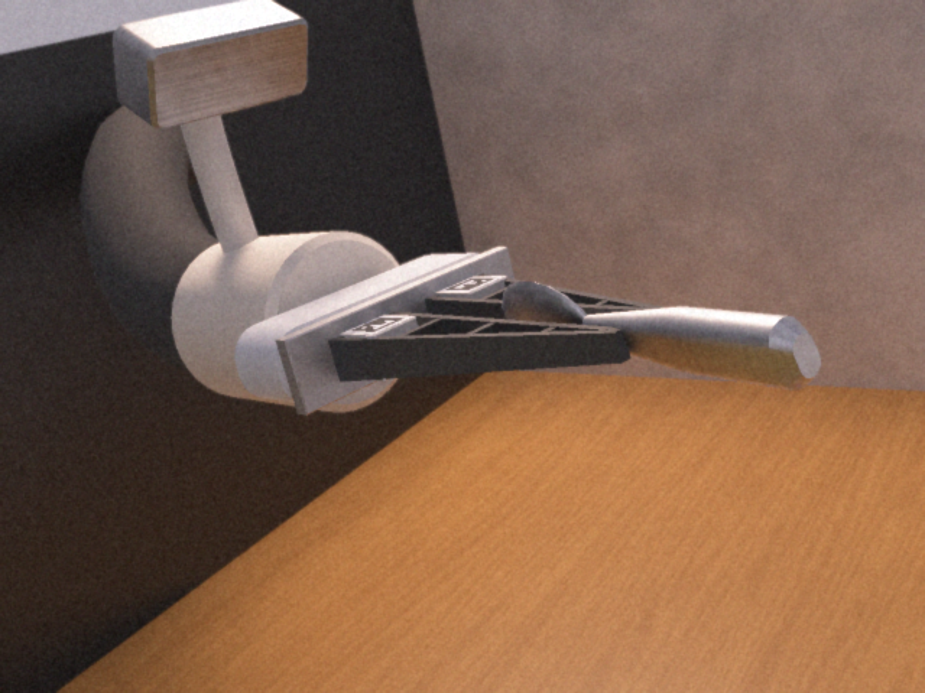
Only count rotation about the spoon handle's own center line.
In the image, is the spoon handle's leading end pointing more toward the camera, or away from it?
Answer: toward
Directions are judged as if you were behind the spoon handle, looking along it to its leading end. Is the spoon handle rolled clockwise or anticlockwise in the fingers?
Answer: clockwise
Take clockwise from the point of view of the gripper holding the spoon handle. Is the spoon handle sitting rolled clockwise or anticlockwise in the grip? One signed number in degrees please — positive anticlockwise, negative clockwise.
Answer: -15
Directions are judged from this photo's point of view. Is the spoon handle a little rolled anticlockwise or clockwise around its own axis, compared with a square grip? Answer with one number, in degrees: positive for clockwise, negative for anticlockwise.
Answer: -15
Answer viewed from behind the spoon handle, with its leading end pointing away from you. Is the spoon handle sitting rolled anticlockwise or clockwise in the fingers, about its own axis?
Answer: clockwise
